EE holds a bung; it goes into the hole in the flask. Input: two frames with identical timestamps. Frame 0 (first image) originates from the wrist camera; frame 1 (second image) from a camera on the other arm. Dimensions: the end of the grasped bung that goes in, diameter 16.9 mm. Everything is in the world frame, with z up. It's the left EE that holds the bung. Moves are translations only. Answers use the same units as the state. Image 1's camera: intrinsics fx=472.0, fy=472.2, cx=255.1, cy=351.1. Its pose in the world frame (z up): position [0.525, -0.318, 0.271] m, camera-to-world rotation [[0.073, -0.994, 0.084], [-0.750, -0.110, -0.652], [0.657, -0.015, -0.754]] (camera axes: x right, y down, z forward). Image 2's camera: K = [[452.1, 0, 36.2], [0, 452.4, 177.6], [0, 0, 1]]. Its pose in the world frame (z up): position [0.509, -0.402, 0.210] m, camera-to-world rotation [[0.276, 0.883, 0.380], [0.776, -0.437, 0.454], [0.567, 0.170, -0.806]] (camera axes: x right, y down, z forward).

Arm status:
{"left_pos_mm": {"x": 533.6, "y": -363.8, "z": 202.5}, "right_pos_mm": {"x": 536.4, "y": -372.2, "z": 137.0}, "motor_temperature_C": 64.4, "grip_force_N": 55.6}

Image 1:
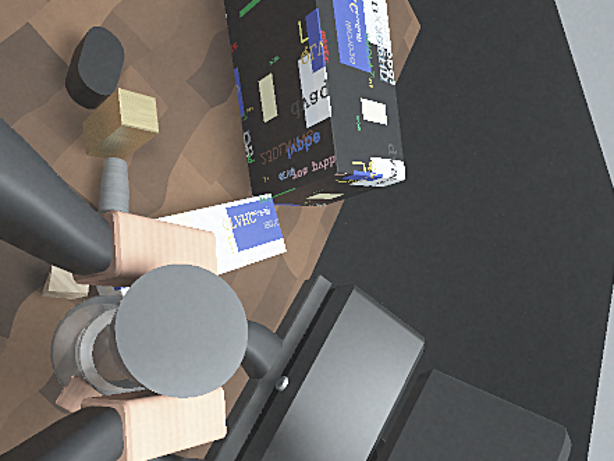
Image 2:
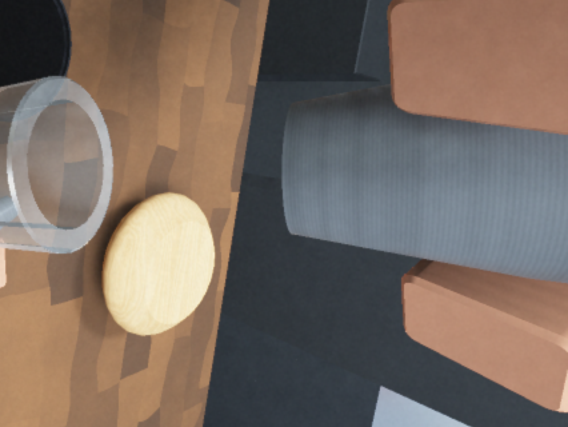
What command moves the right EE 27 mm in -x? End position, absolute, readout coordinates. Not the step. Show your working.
Now at {"x": 536.4, "y": -372.2, "z": 137.0}
Move by {"x": -27.0, "y": 0.0, "z": 0.0}
x: 536.4 - 27.0 = 509.4
y: -372.2 + 0.0 = -372.2
z: 137.0 + 0.0 = 137.0
So: {"x": 509.4, "y": -372.2, "z": 137.0}

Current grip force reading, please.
55.6 N
